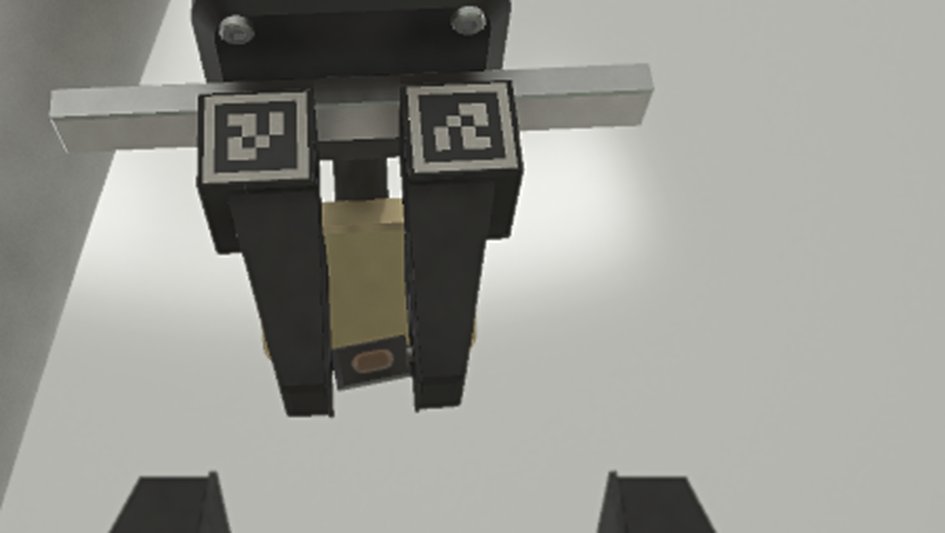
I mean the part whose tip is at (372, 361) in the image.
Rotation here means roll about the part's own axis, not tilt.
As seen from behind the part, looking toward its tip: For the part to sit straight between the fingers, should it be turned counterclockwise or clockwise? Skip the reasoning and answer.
Counterclockwise
